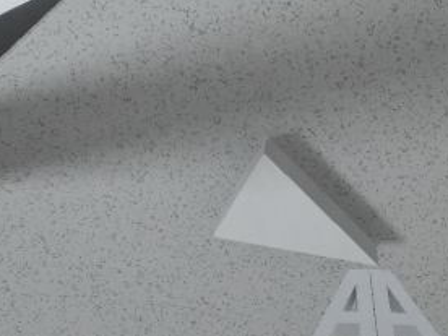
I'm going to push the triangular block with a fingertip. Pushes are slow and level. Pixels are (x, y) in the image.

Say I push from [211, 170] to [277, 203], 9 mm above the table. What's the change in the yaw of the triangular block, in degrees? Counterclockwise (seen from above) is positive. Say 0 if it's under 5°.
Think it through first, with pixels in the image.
In the image, it goes mostly right.
The center of mass is at [287, 209].
The push's line passes through the center of mass.
Pushing right, through the center of mass, slides it with almost no turn.
Answer: 0
